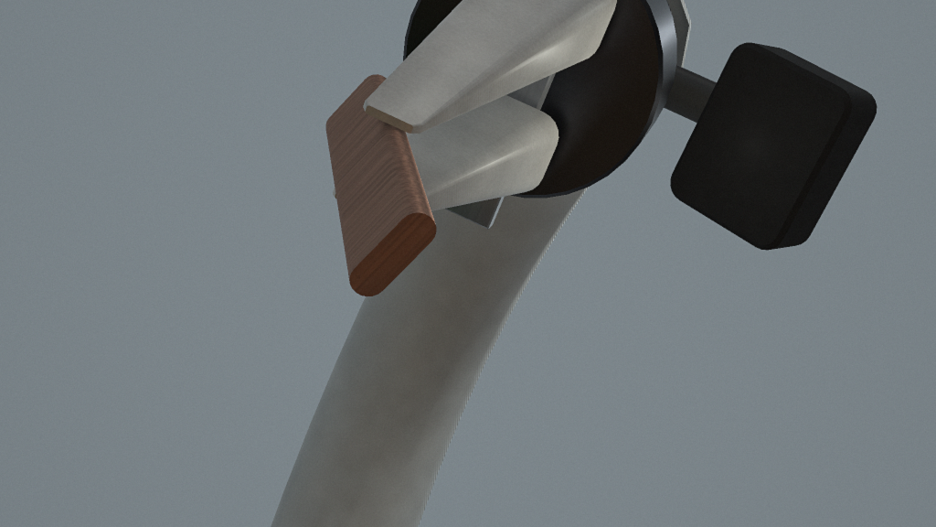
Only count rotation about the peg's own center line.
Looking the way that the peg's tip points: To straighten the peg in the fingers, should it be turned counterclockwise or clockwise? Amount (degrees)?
clockwise, 23 deg
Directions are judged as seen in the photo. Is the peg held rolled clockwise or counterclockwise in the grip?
clockwise
